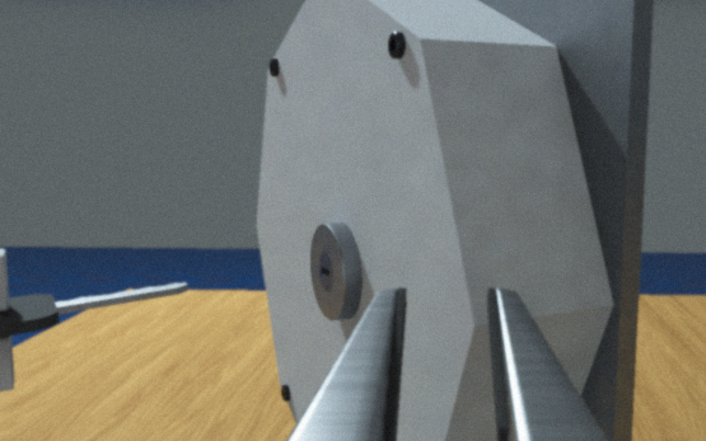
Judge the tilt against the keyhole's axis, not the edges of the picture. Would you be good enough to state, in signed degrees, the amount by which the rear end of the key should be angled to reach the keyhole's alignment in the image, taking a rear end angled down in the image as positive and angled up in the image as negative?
-3.7°
